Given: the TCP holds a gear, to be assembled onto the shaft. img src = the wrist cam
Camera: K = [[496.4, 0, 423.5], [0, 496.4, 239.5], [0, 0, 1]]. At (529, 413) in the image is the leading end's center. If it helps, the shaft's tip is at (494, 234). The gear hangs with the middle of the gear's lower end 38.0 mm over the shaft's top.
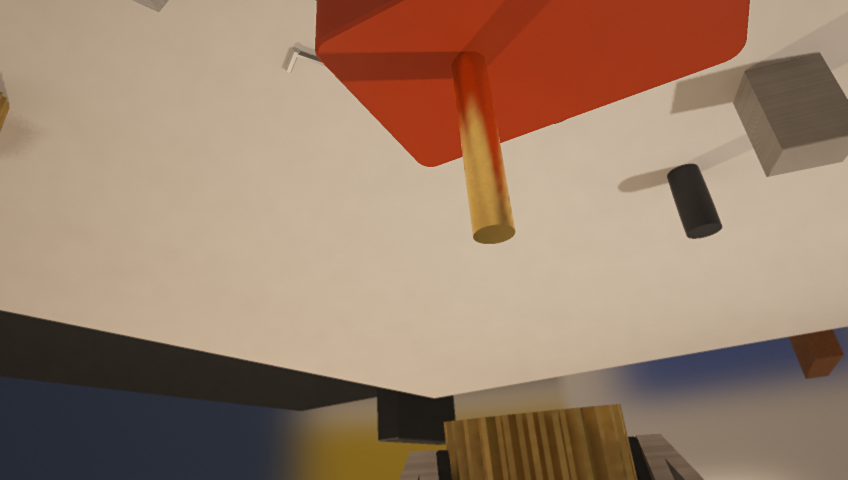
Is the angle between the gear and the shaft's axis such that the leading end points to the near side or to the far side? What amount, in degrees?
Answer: 5.9 degrees to the near side
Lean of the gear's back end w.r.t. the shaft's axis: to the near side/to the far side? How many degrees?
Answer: 5.9 degrees to the far side
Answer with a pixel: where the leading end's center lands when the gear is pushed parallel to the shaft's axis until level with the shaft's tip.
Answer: (502, 241)
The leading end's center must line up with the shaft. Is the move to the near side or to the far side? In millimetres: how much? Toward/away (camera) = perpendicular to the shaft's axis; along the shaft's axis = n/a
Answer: 4.3 mm to the near side
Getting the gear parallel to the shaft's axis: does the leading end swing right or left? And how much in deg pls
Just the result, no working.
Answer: 0.3 degrees right
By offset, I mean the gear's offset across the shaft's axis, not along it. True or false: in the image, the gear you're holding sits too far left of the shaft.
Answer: False
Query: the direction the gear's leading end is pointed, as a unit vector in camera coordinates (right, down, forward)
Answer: [-0.09, -0.93, 0.36]
